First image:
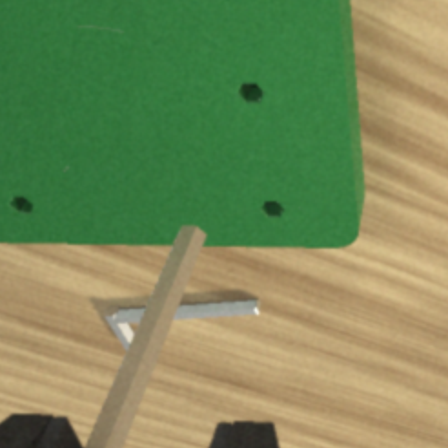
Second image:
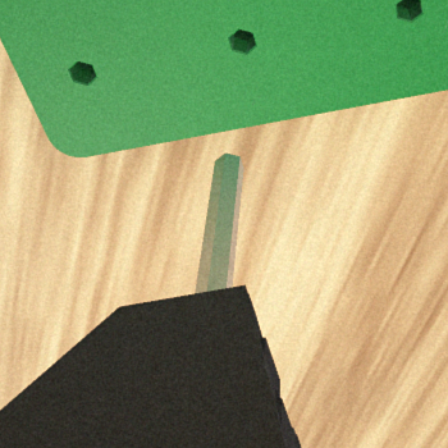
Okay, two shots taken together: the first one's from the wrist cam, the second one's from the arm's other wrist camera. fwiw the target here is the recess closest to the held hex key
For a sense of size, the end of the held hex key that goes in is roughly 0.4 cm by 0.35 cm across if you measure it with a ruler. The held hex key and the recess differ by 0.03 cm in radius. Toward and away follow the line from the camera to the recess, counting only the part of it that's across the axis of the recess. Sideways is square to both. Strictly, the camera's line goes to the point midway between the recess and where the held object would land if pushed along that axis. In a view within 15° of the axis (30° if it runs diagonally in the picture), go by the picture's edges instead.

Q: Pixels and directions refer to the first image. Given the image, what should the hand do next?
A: It's lined up and straight, so push it straight in.
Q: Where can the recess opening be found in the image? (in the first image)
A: [250, 93]
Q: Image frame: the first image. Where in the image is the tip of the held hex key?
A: [192, 233]
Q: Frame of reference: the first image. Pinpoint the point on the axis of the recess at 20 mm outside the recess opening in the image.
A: [219, 165]
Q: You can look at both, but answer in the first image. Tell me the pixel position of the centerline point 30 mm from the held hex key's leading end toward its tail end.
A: [107, 437]
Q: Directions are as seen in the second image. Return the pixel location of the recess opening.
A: [242, 41]
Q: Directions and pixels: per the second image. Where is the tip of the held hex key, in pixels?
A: [229, 163]
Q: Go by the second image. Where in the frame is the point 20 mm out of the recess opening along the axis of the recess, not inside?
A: [235, 104]
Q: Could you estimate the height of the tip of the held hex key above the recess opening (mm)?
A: 34.7 mm
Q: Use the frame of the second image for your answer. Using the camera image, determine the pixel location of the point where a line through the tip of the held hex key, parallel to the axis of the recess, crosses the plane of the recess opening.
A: [243, 42]
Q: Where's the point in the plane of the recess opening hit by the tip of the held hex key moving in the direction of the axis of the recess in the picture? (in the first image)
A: [251, 93]
